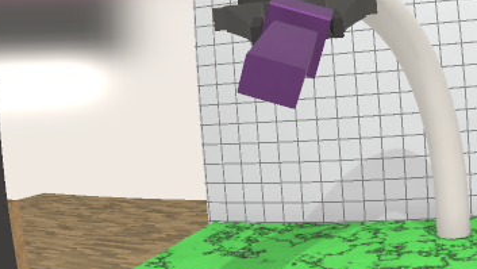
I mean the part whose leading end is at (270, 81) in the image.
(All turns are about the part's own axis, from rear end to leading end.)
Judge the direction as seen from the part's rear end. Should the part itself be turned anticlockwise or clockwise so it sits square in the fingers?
Clockwise
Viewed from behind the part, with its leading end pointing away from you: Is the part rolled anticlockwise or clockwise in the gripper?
Anticlockwise
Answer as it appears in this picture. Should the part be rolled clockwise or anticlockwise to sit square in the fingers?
Anticlockwise
